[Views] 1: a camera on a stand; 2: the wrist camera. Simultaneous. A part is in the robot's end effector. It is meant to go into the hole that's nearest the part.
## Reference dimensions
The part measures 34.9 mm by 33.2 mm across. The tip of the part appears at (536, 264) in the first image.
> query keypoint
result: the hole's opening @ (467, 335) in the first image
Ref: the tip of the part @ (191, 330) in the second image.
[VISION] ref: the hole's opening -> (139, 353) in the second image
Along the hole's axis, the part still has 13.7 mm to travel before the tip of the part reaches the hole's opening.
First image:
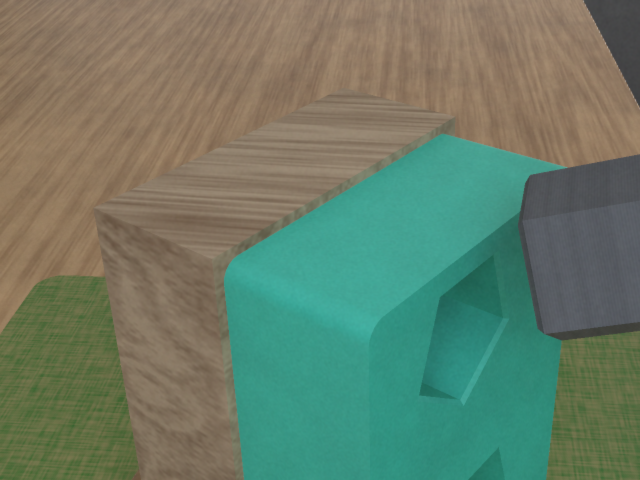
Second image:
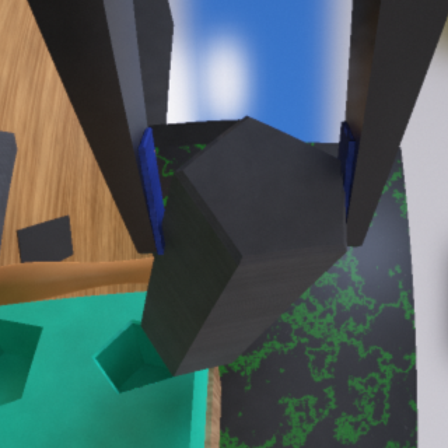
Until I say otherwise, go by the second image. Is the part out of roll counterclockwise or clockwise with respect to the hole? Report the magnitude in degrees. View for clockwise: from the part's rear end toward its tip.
1° counterclockwise
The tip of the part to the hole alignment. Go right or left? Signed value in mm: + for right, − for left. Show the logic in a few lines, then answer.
Tip at (191, 330), hole at (139, 353)
Gap along the axis ≈ 13.7 mm
Pushed straight in, it lands at (196, 355)
Its miss has a component of 54.3 px right
Scale that way ≈ 2.64 px/mm
Offset = 54.3 / 2.64 = 20.6 mm
Answer: -20.6
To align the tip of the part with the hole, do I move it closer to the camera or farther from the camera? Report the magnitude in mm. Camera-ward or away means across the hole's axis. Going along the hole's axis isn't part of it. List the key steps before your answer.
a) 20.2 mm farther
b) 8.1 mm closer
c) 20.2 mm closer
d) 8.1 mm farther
The second image: tip at (191, 330), hole at (139, 353)
The first image: tip at (536, 264), hole at (467, 335)
Let g be the gap along the axis, d the offset away from the second image's camera, and s the offset to the right in the second image
s ≈ 20.5 mm
In the second image it looks 2.2 mm out along the axis: 0.68 g + 0.73 d - 0.06 s = 2.2
In the first image it looks 7.4 mm out along the axis: 0.91 g - 0.23 d - 0.34 s = 7.4
Solving: g = 13.7 mm, d = -8.1 mm
Answer: d
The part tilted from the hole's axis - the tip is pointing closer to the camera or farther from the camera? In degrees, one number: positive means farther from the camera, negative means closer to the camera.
29
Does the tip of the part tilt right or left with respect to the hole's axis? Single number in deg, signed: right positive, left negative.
-9
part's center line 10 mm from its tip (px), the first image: (587, 256)
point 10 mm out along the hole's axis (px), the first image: (507, 351)
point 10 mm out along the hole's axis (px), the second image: (134, 336)
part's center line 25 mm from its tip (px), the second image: (204, 307)
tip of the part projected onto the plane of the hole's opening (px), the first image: (477, 243)
